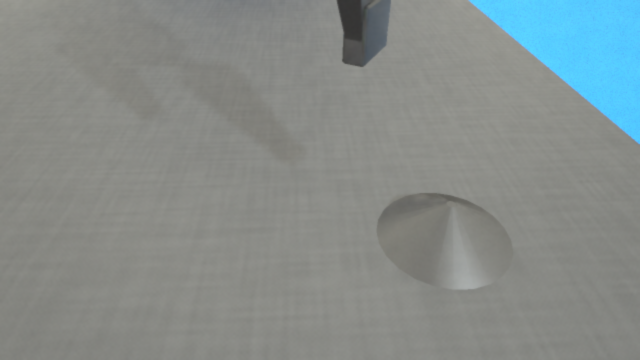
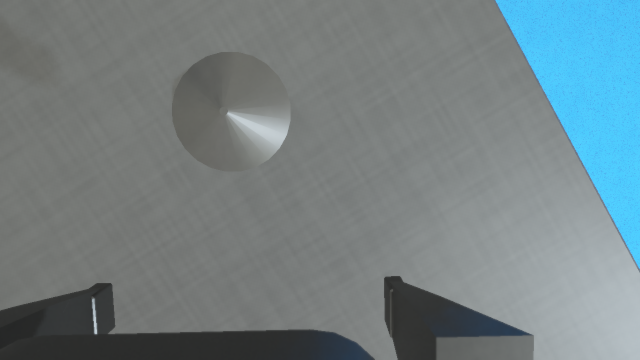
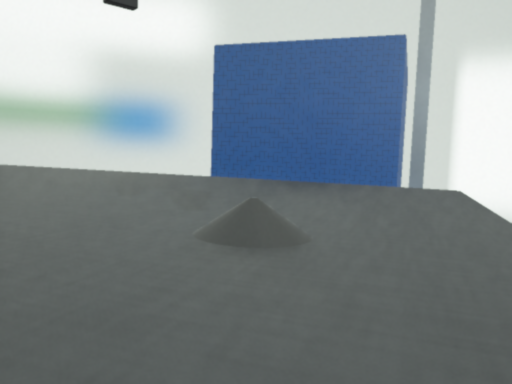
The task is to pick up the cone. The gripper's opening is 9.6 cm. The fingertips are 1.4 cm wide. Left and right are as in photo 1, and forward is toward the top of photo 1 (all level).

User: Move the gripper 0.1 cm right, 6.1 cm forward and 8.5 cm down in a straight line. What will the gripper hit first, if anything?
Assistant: Nothing
